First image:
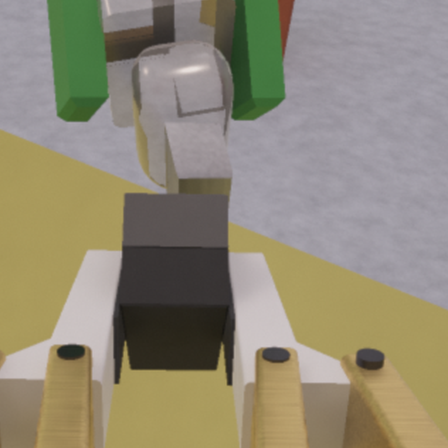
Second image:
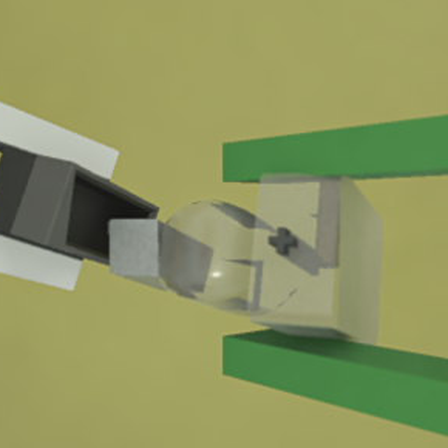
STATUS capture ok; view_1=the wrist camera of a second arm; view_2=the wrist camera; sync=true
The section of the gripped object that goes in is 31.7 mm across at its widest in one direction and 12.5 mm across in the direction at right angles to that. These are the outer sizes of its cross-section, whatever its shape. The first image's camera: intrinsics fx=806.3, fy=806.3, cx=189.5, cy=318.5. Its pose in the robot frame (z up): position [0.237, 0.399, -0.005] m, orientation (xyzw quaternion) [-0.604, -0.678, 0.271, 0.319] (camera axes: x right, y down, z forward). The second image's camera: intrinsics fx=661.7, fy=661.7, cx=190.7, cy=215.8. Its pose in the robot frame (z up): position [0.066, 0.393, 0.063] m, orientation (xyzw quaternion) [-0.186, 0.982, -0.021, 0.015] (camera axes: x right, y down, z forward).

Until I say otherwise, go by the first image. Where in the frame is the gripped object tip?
(203, 208)

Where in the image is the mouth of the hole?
(175, 239)

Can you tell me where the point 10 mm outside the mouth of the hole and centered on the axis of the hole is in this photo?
(176, 199)

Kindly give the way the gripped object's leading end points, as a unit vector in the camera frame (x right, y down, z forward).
[0.21, 0.91, -0.35]

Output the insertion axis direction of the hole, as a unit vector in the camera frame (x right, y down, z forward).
[-0.01, 0.94, -0.35]

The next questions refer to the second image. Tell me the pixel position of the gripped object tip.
(137, 258)

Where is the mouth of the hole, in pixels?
(109, 224)

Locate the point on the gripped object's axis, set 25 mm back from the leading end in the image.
(227, 261)

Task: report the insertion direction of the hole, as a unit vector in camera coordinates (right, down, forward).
[-0.84, -0.20, 0.50]

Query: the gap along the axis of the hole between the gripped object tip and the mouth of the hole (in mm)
10

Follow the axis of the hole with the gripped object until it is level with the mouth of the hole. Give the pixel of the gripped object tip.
(108, 250)

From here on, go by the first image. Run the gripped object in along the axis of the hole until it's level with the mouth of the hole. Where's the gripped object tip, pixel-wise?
(203, 246)

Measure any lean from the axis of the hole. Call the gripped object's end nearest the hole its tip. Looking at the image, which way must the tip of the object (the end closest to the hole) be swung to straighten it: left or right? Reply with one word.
left

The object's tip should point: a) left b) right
a

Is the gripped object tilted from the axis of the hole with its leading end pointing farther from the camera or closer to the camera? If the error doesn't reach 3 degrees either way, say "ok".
ok

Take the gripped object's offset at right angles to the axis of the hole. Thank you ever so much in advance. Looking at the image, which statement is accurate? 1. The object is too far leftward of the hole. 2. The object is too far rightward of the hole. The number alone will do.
2

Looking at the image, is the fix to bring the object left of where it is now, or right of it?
The fix is to bring it left.

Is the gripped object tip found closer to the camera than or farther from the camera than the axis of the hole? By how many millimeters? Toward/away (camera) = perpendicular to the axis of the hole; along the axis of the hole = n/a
3 mm farther

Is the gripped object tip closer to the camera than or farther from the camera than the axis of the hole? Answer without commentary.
farther
